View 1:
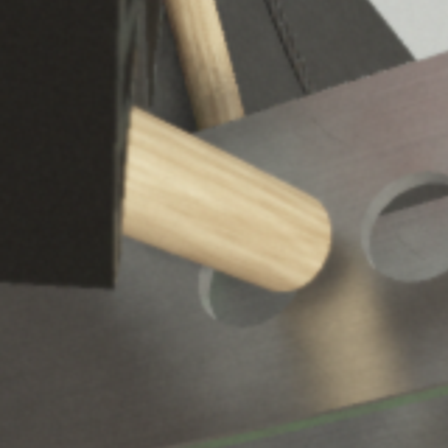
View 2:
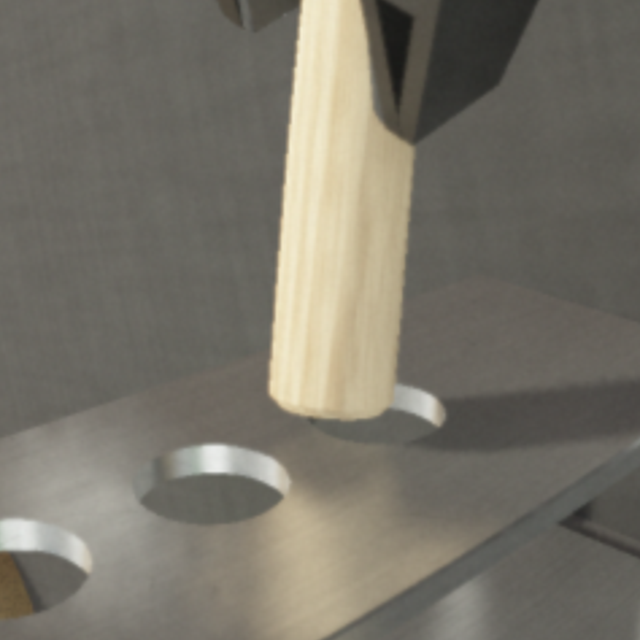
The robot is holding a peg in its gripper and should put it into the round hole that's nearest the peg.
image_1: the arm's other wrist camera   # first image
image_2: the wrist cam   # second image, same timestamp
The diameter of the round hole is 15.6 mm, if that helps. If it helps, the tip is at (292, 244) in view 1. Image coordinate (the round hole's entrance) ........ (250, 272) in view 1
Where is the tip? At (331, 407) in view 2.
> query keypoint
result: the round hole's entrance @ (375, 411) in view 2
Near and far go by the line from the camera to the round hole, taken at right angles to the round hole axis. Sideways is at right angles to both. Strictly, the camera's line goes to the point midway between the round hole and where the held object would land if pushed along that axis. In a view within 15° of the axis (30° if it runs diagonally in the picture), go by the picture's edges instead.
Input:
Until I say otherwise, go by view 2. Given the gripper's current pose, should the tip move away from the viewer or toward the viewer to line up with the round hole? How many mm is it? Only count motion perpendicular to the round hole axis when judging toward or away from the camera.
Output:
Away, 5.7 mm
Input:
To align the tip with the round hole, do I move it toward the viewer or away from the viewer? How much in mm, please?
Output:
Away, 5.7 mm
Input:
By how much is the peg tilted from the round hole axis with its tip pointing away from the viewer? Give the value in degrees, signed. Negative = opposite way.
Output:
-13.9
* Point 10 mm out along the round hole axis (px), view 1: (217, 240)
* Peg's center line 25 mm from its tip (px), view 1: (167, 188)
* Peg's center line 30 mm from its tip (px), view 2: (353, 124)
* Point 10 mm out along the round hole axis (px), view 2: (377, 329)
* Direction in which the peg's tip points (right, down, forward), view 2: [-0.09, 1.00, -0.03]
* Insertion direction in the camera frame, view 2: [-0.05, 0.98, 0.22]
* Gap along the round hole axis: 3.3 mm
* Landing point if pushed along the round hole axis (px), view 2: (331, 434)
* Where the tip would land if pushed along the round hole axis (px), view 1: (302, 254)
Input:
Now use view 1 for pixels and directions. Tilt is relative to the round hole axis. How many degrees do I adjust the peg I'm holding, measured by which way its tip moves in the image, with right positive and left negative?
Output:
-14.4°
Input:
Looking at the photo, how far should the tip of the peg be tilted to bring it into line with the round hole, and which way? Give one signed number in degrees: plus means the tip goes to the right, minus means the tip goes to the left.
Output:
-14.4°
